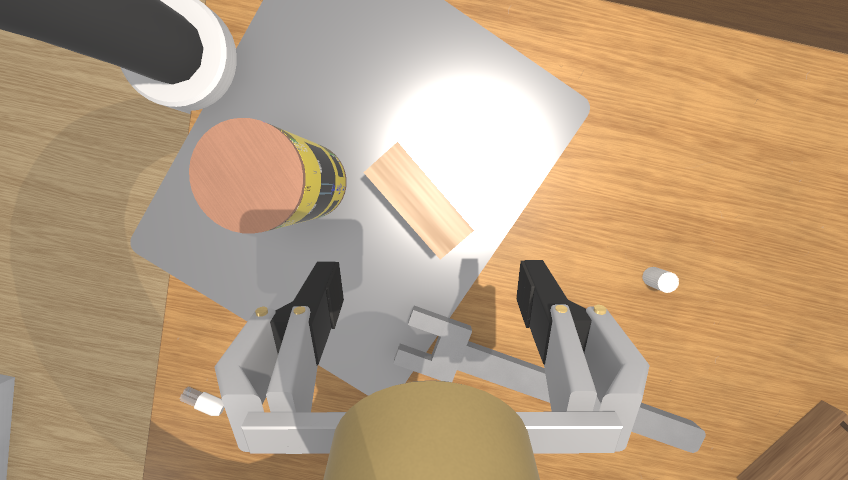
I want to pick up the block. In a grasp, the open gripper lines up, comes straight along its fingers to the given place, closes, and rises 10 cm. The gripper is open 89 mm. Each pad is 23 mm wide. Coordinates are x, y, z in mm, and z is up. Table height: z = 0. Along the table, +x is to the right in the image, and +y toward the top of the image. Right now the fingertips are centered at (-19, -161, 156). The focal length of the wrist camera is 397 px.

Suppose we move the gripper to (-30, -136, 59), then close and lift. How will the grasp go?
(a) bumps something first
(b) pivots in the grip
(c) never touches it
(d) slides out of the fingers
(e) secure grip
c

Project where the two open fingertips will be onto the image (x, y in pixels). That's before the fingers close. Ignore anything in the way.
(355, 218) and (475, 217)

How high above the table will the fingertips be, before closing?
59 mm

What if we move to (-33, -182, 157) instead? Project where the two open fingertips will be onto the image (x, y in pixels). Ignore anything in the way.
(313, 321) and (488, 320)

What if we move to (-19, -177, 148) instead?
(345, 305) and (513, 304)
